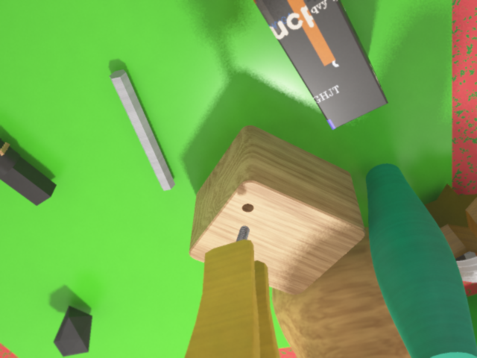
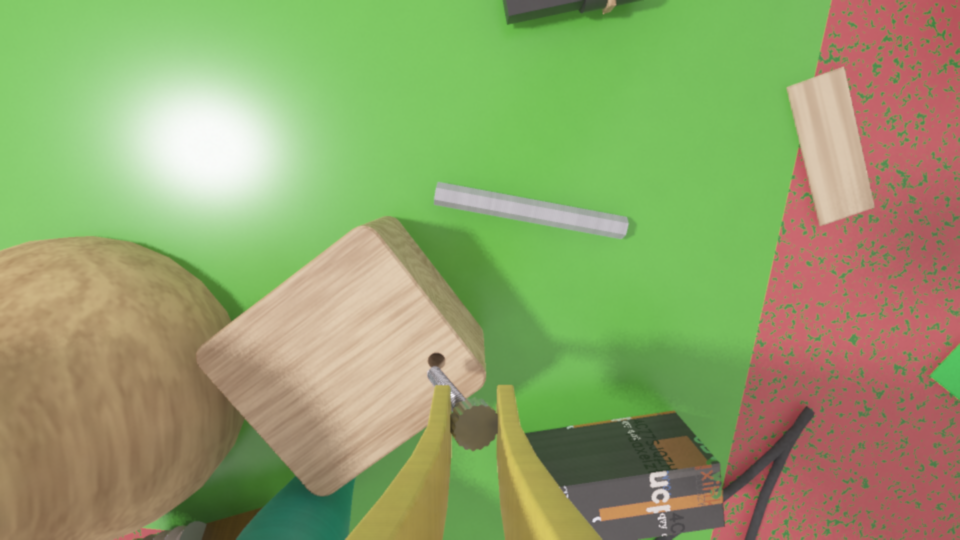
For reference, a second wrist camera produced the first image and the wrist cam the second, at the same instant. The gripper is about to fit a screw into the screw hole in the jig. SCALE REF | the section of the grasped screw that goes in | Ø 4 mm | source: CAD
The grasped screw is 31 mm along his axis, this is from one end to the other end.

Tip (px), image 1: [244, 229]
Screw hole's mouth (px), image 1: [247, 208]
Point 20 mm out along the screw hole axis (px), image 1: [247, 245]
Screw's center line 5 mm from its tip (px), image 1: [243, 235]
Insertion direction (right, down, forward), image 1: [0.02, -0.65, 0.76]
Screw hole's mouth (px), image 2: [436, 361]
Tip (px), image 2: [434, 373]
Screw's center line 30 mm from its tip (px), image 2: [476, 426]
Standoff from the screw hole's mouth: 12.0 mm
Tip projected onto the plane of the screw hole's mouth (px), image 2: [437, 357]
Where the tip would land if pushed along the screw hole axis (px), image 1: [245, 208]

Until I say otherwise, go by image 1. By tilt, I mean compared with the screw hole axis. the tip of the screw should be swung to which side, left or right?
left

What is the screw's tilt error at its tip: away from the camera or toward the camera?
The tip is off by 19° away from the camera.

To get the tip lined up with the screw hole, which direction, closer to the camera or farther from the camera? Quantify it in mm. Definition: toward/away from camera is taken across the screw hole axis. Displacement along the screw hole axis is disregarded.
Closer, 0.2 mm

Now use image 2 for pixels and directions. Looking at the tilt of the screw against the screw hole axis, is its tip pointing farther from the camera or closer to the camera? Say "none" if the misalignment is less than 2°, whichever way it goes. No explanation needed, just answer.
Farther

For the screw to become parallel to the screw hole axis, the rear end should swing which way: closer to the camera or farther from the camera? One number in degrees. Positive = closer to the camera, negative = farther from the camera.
-5
